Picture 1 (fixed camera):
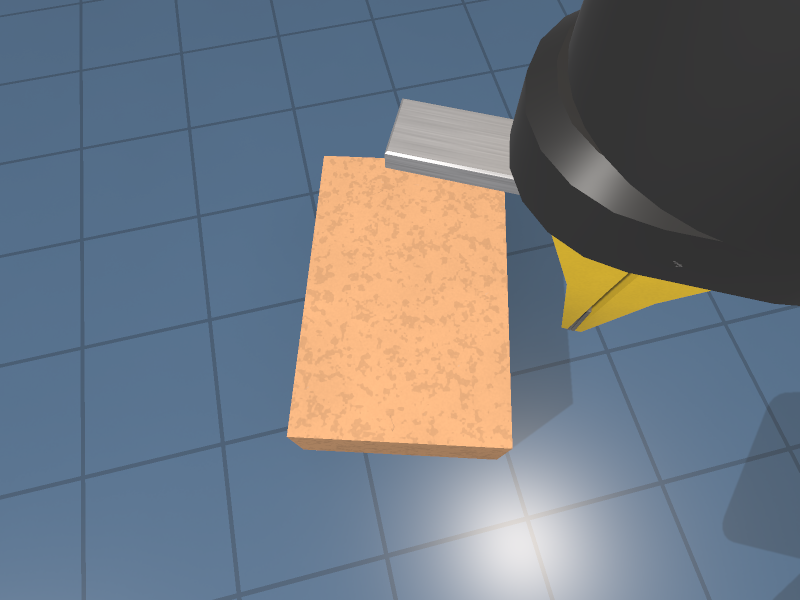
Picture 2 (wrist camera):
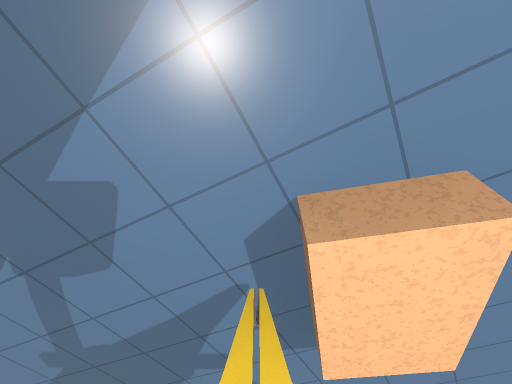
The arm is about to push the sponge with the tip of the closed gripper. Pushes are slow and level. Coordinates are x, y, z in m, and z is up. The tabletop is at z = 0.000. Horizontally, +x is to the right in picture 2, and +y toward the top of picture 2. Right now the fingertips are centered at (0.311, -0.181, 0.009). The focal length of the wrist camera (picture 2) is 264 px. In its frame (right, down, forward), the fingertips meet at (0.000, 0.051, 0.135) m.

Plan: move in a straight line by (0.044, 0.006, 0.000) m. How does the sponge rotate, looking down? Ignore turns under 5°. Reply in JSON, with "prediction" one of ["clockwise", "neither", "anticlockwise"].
{"prediction": "neither"}

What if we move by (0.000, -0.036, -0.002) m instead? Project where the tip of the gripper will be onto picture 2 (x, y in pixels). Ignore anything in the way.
(256, 325)

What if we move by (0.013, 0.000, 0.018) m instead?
(284, 325)
